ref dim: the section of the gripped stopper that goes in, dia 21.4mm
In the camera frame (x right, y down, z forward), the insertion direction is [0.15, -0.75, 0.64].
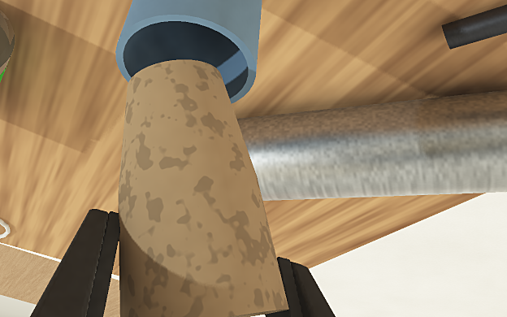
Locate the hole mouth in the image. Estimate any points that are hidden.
[185, 67]
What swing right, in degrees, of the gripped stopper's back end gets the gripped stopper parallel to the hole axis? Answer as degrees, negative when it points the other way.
-18
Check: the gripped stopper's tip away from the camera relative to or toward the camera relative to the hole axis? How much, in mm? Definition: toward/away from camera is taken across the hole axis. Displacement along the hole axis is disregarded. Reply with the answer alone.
1.6 mm away
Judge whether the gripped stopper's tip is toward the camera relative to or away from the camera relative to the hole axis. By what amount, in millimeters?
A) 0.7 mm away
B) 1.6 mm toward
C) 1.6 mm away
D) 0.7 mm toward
C
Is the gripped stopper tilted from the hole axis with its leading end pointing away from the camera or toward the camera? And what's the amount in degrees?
9° toward
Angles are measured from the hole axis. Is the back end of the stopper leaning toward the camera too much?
No
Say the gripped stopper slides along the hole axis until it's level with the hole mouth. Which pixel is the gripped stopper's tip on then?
[177, 72]
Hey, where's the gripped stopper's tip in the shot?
[174, 84]
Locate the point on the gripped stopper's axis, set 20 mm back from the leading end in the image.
[189, 199]
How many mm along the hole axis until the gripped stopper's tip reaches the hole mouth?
2.9 mm
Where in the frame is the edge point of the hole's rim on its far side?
[176, 103]
